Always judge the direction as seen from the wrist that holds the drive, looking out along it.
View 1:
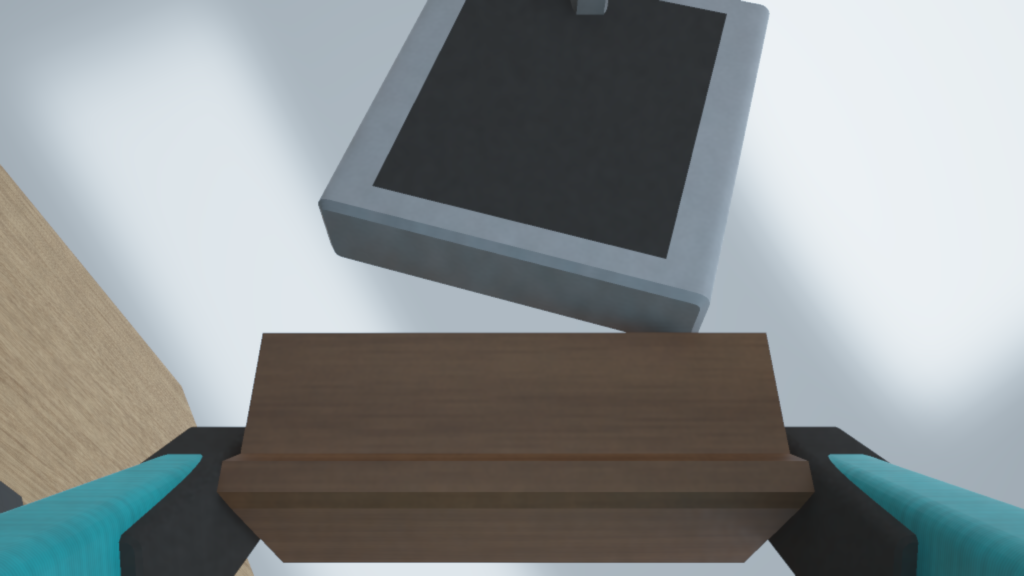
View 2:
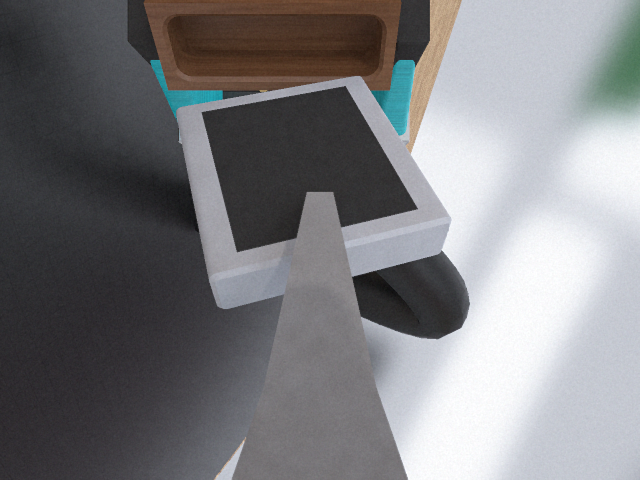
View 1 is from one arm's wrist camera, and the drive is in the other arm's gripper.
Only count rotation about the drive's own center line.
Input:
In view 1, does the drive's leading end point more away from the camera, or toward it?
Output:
toward
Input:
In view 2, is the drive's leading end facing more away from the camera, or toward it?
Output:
away
